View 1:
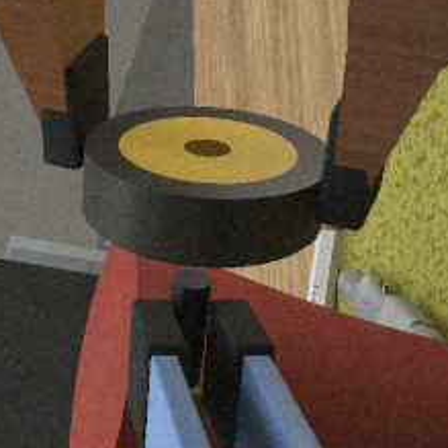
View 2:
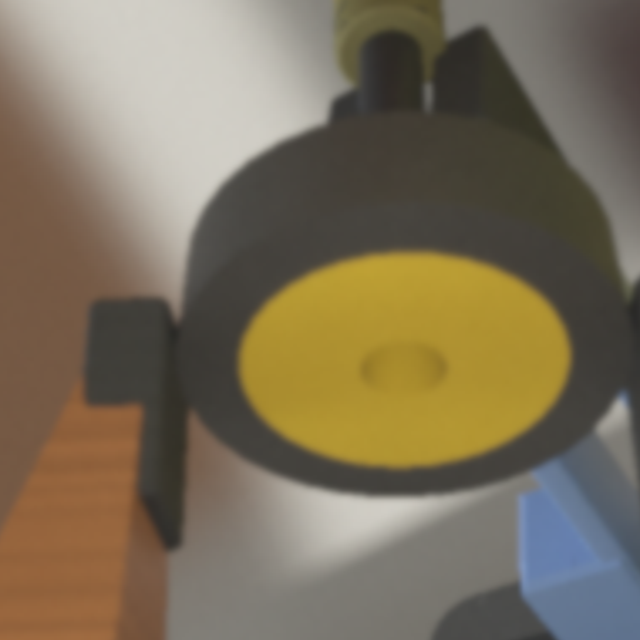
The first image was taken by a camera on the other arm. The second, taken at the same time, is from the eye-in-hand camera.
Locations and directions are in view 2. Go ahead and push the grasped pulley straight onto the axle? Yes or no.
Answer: Yes. It's lined up and straight, so slide it straight on.
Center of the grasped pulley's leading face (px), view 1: [199, 214]
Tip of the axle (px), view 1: [192, 279]
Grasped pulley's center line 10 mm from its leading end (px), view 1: [206, 154]
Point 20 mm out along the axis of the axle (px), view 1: [205, 165]
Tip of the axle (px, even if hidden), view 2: [396, 186]
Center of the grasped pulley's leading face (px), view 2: [399, 273]
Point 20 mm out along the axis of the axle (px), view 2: [404, 348]
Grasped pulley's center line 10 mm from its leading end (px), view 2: [403, 359]
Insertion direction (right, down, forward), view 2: [0.00, -0.76, 0.65]
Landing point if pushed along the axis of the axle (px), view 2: [395, 184]
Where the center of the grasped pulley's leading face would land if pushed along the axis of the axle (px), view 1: [192, 278]
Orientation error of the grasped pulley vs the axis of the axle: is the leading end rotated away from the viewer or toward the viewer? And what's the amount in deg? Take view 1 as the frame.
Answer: 1° toward
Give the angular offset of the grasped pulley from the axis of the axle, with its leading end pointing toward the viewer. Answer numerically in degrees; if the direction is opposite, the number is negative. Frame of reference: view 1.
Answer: 1
